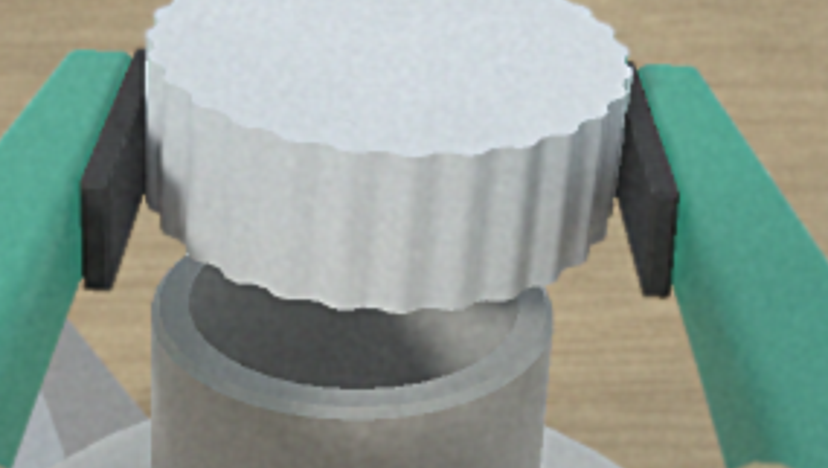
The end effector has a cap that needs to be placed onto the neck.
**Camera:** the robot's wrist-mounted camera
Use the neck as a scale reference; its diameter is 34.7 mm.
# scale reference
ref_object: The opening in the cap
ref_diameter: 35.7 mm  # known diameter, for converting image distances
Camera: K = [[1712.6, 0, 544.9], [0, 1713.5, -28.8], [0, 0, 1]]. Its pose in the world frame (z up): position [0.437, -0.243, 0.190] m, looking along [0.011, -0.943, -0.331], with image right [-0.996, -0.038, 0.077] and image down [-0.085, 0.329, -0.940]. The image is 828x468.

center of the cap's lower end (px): x=381, y=182
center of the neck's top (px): x=355, y=296
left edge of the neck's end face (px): x=161, y=291
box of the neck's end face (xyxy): [160, 207, 545, 406]
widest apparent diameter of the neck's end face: 385 px
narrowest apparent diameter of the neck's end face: 199 px
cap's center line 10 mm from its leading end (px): x=390, y=80
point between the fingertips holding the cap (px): x=386, y=100
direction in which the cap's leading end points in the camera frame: [-0.11, 0.93, 0.36]
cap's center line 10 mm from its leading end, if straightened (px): x=387, y=78
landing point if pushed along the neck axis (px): x=377, y=272

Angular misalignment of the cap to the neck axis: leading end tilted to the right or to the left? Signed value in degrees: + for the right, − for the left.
-2

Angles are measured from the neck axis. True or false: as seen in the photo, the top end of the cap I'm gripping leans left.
False

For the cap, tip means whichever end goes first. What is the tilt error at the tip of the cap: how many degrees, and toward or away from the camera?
2° away from the camera

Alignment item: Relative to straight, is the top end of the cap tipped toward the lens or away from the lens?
The top end is tipped 2° toward the lens.

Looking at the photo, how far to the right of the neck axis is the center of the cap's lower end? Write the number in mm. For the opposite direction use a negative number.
1.8

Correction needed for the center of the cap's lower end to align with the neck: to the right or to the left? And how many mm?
left, 1.8 mm

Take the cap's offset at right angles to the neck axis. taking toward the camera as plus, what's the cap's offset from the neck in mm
-4.4 mm

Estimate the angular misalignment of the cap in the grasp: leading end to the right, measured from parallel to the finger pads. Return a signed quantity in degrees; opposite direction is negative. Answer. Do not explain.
-3

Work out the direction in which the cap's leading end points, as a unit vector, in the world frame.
[0.03, -0.04, -1.00]

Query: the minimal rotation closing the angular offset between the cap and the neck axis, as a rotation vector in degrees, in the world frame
[2, 2, 0]

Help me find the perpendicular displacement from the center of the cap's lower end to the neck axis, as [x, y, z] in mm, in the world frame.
[1.3, 4.5, 0.0]
